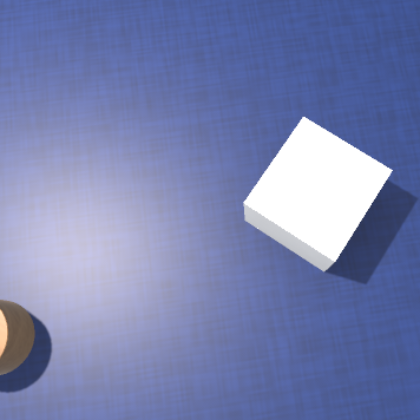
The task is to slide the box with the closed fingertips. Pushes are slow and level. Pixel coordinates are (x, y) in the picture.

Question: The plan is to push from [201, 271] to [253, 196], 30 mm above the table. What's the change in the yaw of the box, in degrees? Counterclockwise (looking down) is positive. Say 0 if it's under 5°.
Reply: -13
